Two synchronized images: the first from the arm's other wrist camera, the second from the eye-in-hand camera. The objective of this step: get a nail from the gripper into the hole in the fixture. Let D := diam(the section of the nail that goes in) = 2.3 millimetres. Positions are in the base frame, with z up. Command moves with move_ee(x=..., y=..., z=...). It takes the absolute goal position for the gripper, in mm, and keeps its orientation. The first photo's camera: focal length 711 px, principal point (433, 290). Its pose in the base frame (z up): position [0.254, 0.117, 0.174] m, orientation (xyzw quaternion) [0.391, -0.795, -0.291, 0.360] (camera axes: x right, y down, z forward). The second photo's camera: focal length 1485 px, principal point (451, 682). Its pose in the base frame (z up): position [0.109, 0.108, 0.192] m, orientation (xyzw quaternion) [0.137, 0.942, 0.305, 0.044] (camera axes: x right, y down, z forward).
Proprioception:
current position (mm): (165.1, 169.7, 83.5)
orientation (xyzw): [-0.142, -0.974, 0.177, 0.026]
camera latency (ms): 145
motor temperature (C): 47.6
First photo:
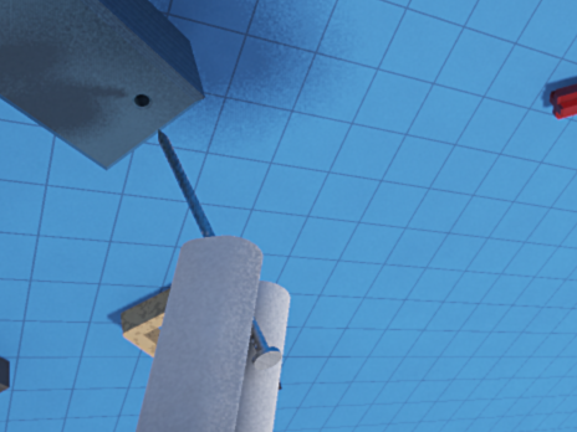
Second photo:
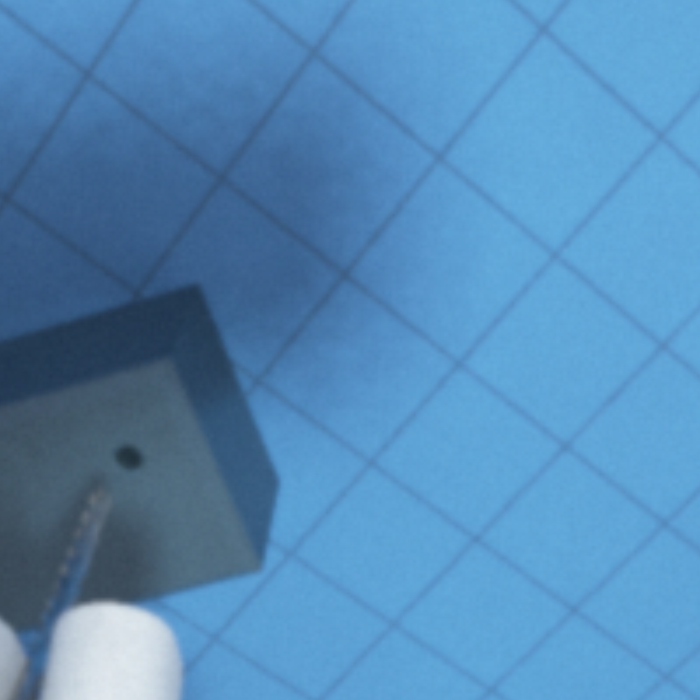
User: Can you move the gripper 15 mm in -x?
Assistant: move_ee(x=150.1, y=169.7, z=83.5)
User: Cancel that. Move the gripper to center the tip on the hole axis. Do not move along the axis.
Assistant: move_ee(x=165.6, y=172.2, z=83.5)
